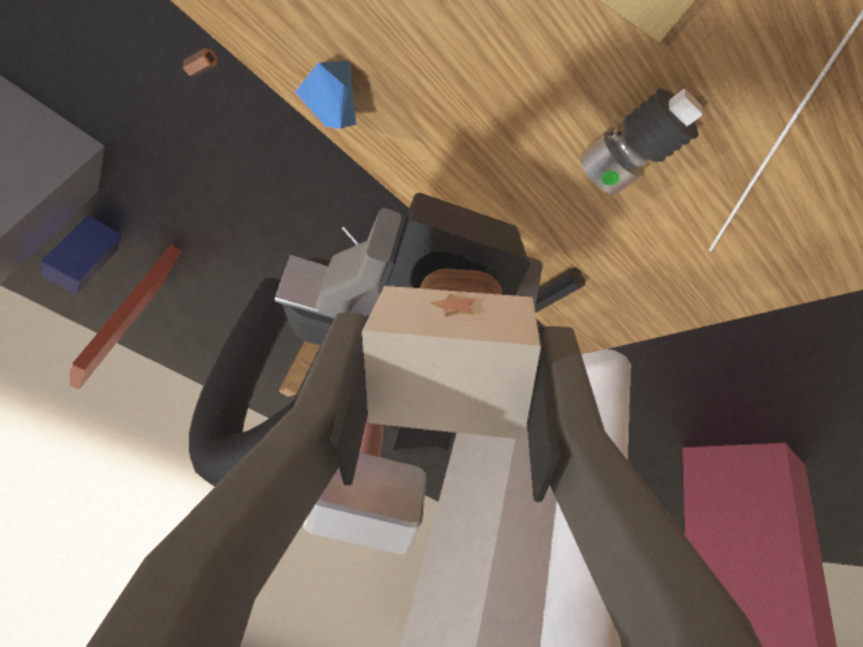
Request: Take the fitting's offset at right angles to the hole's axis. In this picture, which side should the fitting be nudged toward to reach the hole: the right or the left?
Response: It should be nudged toward the left.

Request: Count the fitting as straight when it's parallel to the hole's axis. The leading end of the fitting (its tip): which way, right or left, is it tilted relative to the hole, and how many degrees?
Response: Right, 5°

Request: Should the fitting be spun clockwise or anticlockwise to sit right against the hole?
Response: clockwise

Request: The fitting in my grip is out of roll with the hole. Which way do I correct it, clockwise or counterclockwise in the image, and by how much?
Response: Clockwise, by 18°.

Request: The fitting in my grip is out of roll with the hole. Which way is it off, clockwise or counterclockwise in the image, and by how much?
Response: Counterclockwise, by 18°.

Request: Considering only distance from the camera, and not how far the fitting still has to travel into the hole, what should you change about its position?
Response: Move it closer to the camera

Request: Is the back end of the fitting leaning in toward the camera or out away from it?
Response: toward
